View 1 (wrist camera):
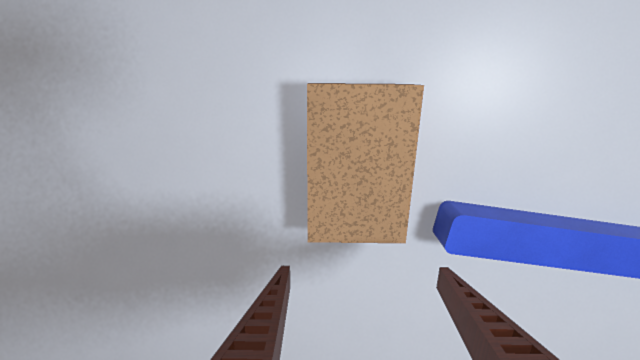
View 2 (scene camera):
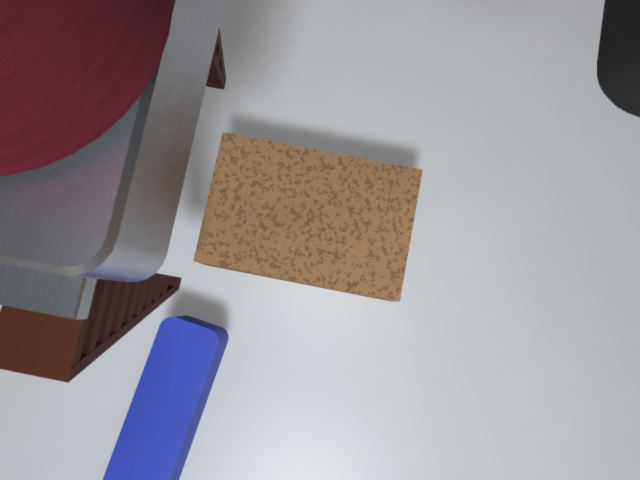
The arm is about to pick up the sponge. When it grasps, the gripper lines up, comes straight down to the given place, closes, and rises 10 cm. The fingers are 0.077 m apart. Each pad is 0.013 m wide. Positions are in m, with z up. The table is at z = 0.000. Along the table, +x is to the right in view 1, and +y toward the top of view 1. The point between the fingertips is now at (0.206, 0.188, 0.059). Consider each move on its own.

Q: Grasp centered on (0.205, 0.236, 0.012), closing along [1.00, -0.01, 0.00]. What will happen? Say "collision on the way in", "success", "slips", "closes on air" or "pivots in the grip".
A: success

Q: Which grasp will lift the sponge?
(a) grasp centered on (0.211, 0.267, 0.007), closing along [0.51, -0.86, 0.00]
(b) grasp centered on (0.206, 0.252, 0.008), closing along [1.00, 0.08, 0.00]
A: (b)

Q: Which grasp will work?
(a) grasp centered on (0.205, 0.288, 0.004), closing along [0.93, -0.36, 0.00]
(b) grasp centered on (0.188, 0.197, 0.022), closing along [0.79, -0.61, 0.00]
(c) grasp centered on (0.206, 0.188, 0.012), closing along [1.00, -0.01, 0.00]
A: (c)

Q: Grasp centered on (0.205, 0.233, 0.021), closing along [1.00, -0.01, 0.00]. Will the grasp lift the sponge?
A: Yes

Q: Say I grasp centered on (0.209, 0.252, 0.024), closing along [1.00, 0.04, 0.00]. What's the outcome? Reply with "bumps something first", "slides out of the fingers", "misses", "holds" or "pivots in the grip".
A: holds

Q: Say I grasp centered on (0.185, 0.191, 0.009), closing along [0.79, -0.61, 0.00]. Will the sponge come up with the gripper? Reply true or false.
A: false

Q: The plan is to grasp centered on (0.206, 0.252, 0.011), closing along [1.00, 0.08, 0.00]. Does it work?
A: Yes
